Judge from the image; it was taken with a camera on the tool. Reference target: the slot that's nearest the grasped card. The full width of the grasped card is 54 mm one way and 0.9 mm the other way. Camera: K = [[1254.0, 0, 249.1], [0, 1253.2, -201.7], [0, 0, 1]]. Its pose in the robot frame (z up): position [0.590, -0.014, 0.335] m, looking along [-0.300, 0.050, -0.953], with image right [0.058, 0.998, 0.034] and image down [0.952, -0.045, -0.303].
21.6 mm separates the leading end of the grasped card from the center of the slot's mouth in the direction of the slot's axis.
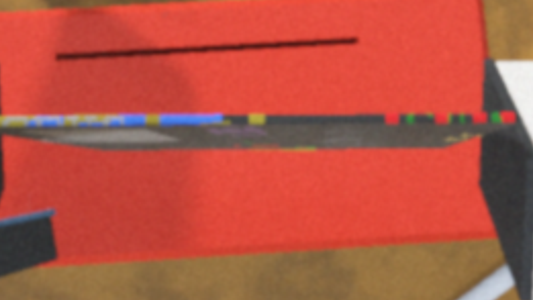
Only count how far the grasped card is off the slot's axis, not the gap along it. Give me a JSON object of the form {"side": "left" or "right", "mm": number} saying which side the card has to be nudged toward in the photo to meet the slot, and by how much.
{"side": "left", "mm": 10.2}
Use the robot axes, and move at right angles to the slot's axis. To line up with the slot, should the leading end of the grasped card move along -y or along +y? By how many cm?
0.91 cm -y
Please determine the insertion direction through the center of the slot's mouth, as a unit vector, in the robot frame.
[0.00, 0.00, -1.00]
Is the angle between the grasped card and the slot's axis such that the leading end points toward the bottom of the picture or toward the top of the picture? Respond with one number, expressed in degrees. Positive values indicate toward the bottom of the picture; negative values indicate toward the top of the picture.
0
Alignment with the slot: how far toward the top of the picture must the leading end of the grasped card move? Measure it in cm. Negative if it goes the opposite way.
1.77
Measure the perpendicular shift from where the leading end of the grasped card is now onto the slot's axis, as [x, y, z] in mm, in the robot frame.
[-18.3, -9.1, 0.0]
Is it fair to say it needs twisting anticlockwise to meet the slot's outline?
Yes
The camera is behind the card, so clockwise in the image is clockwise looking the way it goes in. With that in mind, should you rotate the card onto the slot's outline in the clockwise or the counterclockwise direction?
Rotate it in the counterclockwise direction.
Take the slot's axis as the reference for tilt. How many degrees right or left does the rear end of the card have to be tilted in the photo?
6° right.
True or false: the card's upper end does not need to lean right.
false
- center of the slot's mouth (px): x=208, y=48
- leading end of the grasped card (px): x=271, y=146
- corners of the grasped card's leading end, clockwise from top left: x=111, y=144, x=434, y=143, x=434, y=149, x=111, y=150
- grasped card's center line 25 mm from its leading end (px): x=262, y=141
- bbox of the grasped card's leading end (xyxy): [111, 143, 434, 150]
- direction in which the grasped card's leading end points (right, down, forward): [0.07, 0.29, 0.95]
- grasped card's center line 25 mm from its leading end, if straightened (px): x=280, y=140
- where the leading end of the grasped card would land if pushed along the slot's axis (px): x=265, y=151
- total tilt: 6 degrees
